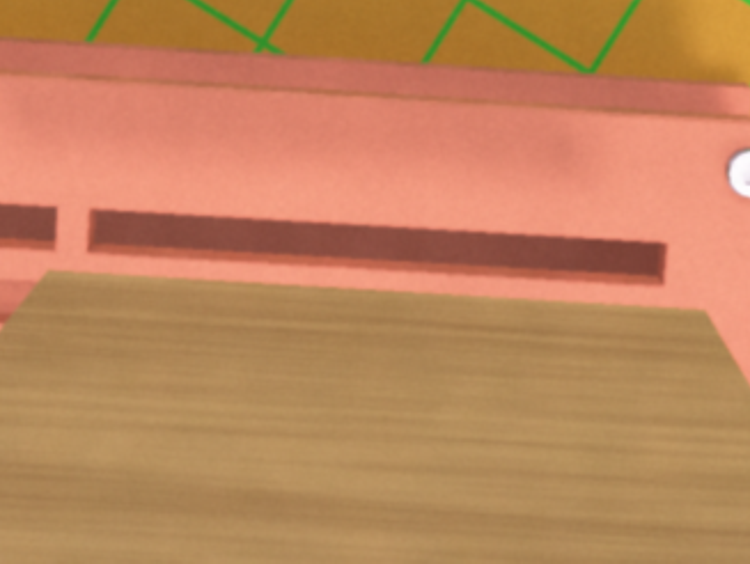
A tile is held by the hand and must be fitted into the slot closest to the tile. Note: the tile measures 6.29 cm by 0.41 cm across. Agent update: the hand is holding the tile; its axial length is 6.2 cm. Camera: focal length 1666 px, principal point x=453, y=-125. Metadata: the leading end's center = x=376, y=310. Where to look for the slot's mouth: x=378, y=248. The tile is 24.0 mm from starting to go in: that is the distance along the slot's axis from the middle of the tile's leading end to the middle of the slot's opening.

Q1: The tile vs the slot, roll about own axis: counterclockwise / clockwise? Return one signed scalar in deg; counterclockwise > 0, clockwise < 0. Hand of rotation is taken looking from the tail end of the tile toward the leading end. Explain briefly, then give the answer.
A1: Across its leading end, its midline runs from x=46, y=290 to x=703, y=330
Matched to the slot, that would run from x=46, y=290 to x=703, y=330
So it's rolled about 0°
Final answer: 0

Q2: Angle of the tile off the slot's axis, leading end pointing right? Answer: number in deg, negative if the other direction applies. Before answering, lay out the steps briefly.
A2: Leading end at x=376, y=310
50 mm back along its center line: x=361, y=536
If it were straight, that would be at x=370, y=534
The difference has a component of 8.7 px left
At about 15.24 px/mm, that's 8.7 / 15.24 = 0.6 mm
Its tail end leans asin(0.6 / 50) = 1° that way, so its leading end points right
Final answer: 1

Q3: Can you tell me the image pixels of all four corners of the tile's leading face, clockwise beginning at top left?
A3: x=48, y=269, x=704, y=308, x=701, y=351, x=45, y=312

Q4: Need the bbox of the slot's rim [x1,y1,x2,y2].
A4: [87, 209, 666, 286]

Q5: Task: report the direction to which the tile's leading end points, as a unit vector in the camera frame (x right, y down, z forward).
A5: [-0.03, -0.04, 1.00]

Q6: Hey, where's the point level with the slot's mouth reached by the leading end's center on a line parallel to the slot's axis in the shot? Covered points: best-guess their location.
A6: x=378, y=246
